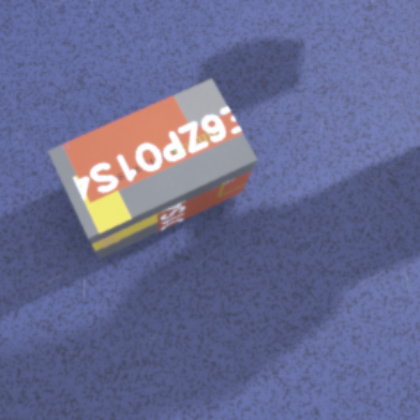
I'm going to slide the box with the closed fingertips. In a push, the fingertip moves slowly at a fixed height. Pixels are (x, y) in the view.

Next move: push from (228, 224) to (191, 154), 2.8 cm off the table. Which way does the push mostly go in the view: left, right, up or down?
up

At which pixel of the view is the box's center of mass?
(153, 173)

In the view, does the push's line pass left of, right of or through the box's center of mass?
Right of it

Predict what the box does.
It slides, and turns counterclockwise by about 25° (seen from above).
